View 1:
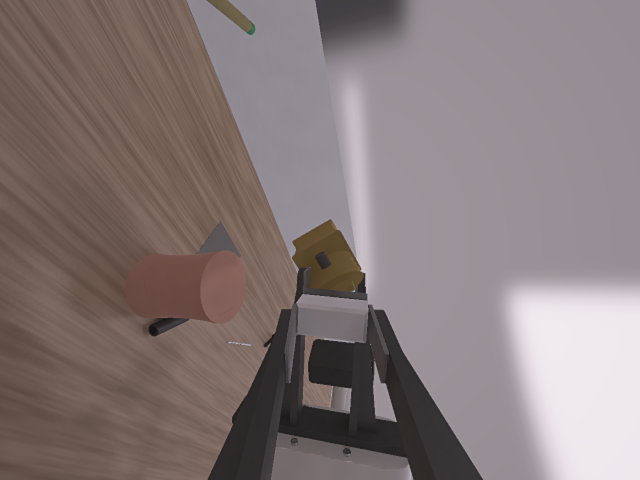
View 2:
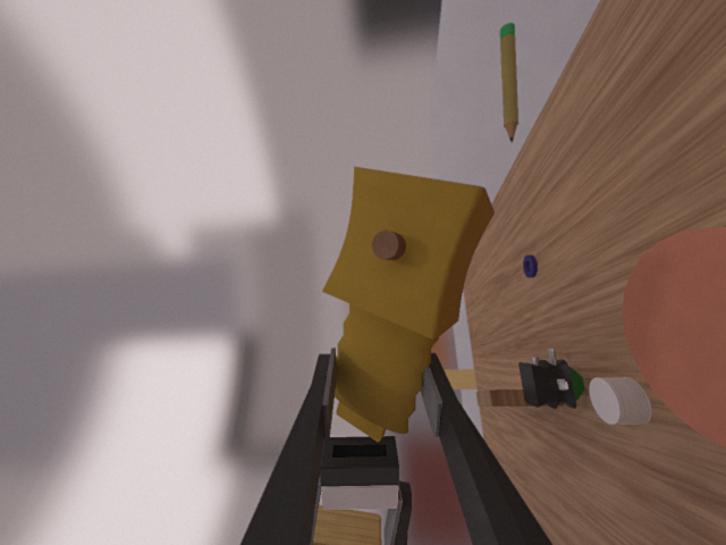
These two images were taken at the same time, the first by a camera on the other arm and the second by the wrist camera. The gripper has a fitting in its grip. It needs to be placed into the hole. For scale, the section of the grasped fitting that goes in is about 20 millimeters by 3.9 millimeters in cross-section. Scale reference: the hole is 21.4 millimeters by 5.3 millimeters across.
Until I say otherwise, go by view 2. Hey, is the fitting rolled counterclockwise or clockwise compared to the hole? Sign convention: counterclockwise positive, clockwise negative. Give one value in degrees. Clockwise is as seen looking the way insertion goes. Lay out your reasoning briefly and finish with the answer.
Across its leading end, its midline runs from [339, 412] to [380, 439]
Matched to the hole, that would run from [334, 420] to [382, 430]
So it's rolled about 32° clockwise
So: -32
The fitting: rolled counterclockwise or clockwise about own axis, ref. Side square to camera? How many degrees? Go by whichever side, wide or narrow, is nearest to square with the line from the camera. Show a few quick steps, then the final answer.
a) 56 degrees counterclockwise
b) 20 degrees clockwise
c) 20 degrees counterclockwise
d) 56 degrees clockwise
Across its leading end, its midline runs from [339, 412] to [380, 439]
Square to the camera, that would run from [335, 416] to [382, 434]
So it's rolled about 20° clockwise
So: b
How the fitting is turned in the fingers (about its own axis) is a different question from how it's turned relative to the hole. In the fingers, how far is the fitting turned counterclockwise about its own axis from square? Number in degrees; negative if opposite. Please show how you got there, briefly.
Across its leading end, its midline runs from [339, 412] to [380, 439]
Square in the fingers, that would run from [334, 419] to [382, 431]
So it's rolled about 31° clockwise
So: -31
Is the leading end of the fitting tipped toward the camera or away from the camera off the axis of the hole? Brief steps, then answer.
If it were straight, the fitting would be seen about 44° from end-on
It's seen about 54° from end-on
Its back end leans 54 - 44 = 10° away from the camera, so its leading end points toward the camera
So: toward
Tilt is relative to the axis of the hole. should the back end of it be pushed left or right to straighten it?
left
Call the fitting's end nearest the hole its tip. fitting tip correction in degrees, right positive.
16
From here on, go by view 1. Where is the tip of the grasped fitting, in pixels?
[338, 295]
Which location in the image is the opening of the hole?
[336, 303]
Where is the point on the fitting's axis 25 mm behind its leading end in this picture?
[332, 276]
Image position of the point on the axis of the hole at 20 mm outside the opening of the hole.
[339, 291]
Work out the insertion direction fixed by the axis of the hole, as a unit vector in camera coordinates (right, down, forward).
[-0.17, 0.10, -0.98]
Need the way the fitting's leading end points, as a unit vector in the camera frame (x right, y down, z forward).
[0.10, 0.27, -0.96]
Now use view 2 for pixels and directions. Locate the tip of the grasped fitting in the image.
[358, 425]
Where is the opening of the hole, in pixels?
[359, 450]
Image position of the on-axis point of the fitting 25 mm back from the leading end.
[376, 366]
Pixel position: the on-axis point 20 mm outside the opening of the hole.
[359, 410]
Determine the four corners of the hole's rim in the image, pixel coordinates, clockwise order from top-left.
[333, 445], [385, 444], [387, 456], [332, 457]
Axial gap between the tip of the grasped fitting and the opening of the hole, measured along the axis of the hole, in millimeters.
12.8 mm
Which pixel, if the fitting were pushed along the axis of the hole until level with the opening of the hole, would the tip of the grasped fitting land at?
[359, 450]
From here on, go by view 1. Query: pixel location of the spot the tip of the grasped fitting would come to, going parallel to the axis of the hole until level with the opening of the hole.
[336, 303]
